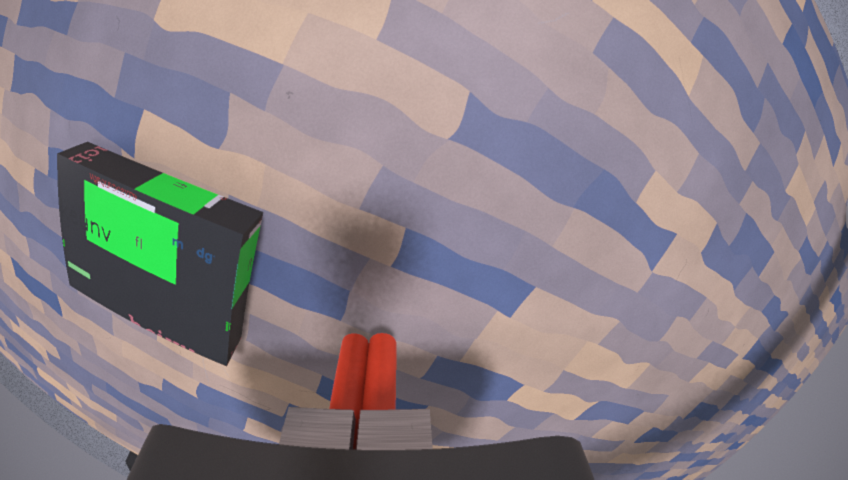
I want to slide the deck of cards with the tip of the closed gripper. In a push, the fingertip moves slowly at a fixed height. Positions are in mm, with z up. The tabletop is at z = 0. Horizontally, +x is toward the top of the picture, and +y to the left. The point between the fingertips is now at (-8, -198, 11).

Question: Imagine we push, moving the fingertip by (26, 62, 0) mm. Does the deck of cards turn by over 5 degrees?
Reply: No

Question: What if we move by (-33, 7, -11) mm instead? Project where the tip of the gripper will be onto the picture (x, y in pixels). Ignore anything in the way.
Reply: (363, 376)
